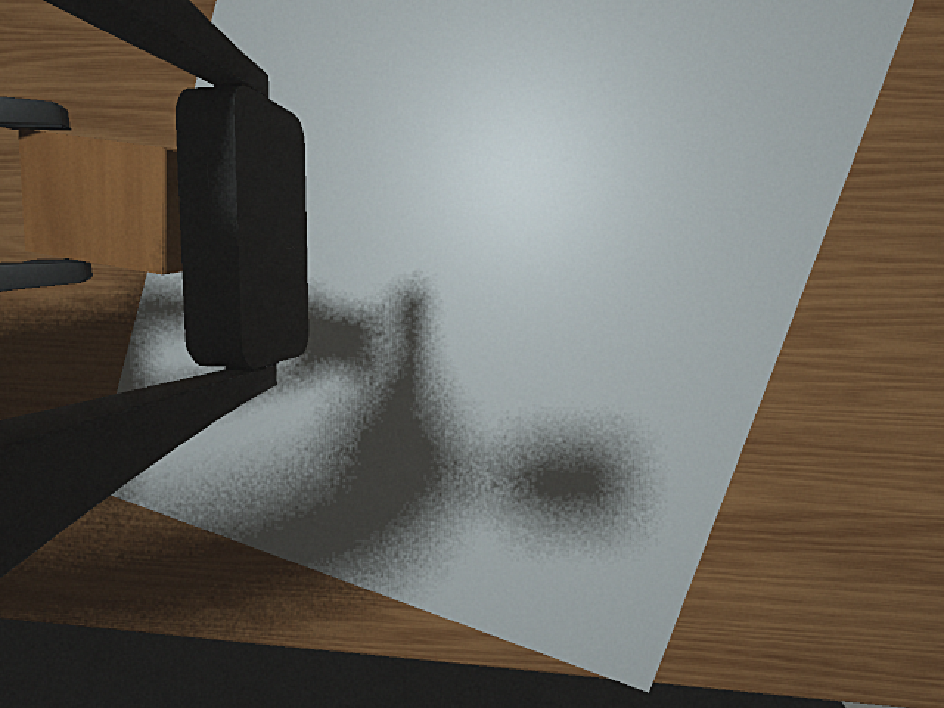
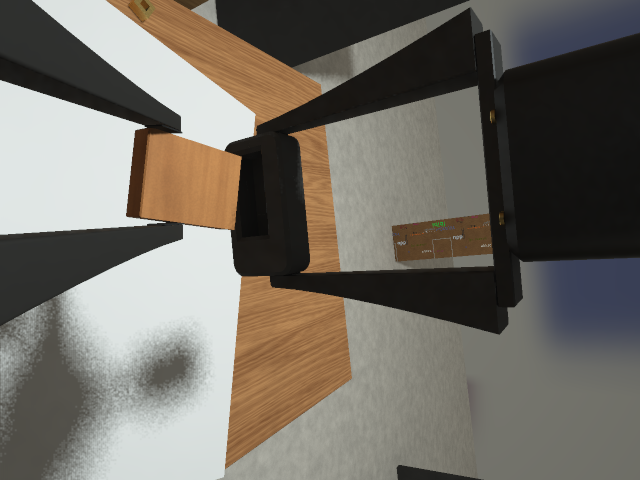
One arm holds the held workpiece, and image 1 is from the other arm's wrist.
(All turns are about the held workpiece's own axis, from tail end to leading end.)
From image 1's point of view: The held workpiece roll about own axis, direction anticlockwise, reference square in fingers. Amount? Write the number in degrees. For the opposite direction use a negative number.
-0.2
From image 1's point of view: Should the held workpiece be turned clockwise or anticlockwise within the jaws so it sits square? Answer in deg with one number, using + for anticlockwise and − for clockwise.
0.2
